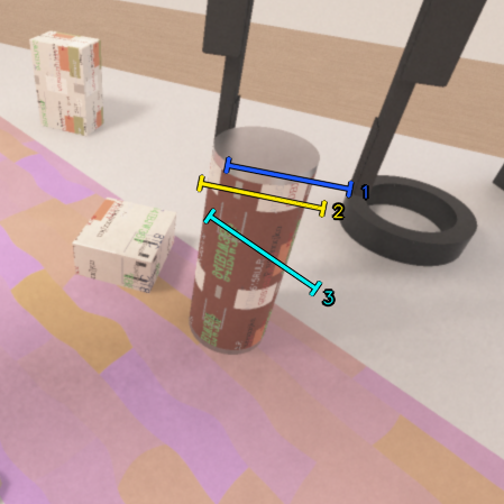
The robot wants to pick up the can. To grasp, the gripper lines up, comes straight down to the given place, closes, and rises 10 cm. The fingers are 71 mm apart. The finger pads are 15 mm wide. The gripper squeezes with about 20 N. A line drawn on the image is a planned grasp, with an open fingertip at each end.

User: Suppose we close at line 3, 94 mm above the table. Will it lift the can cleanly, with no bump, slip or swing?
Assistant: No.
